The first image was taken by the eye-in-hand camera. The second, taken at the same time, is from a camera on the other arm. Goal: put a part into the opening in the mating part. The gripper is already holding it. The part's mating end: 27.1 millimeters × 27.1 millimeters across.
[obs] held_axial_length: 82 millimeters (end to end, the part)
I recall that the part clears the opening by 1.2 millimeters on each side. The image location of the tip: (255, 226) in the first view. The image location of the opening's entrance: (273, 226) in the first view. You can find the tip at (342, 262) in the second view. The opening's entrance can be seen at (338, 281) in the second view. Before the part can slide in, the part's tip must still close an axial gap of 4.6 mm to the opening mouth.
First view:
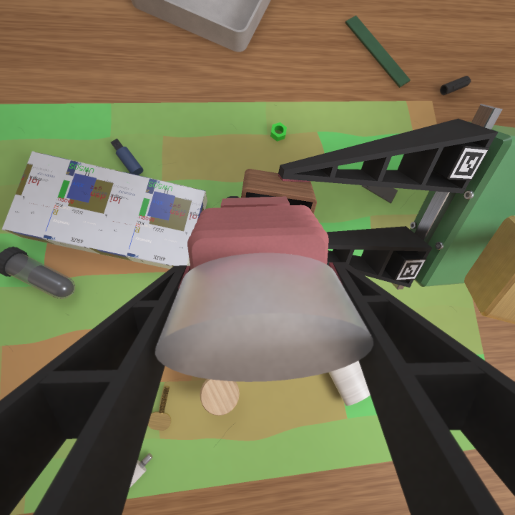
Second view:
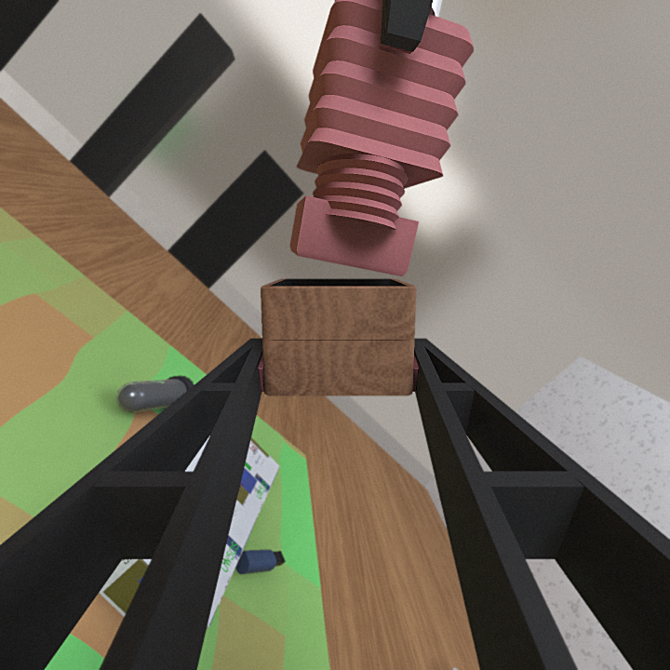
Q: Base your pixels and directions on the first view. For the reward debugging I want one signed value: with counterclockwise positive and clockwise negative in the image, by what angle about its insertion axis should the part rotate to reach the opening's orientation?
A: -10°

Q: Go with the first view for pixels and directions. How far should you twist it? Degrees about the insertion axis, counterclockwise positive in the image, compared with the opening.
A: -10

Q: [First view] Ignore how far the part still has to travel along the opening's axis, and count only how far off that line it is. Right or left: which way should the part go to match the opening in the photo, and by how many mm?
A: Right, 8.4 mm

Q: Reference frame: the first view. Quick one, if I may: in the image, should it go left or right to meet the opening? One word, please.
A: right

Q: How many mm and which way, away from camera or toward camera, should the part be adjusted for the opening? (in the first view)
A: 2.3 mm away from the camera.

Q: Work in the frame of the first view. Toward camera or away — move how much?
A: 2.3 mm away from the camera.

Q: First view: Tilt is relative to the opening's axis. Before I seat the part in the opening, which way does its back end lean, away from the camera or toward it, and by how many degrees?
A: Toward the camera, by 11 degrees.

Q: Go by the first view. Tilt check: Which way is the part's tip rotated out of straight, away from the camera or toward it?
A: The tip is rotated 11° away from the camera.
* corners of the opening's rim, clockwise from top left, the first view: (246, 191), (312, 202), (297, 256), (238, 248)
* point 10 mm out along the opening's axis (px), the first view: (274, 237)
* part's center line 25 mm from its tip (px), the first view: (257, 247)
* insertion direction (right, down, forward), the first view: [0.01, -0.58, 0.81]
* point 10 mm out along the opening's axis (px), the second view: (338, 240)
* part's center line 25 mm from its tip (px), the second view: (361, 164)
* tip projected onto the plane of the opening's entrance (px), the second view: (342, 280)
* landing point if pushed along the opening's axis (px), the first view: (255, 221)

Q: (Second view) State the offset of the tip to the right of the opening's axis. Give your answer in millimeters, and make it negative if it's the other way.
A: +0.9

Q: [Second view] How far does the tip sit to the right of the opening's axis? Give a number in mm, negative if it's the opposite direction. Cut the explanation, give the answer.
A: +0.9
